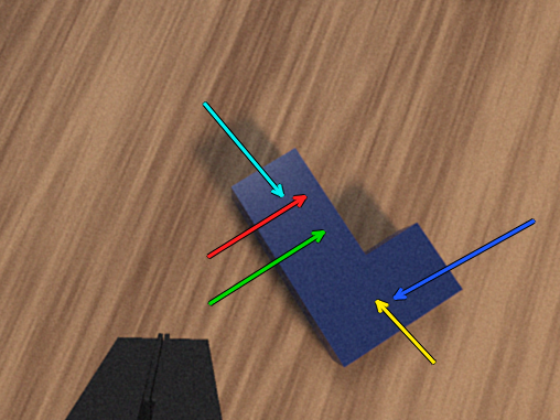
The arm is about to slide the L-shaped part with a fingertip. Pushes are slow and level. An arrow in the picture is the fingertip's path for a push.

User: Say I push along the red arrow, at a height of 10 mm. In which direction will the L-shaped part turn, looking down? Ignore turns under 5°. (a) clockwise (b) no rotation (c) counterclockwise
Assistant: a
